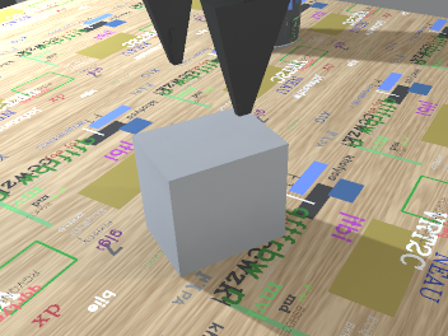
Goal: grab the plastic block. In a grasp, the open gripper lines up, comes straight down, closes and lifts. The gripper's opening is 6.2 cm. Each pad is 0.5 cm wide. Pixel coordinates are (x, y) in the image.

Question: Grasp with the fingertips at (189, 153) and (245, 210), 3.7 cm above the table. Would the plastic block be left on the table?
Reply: No
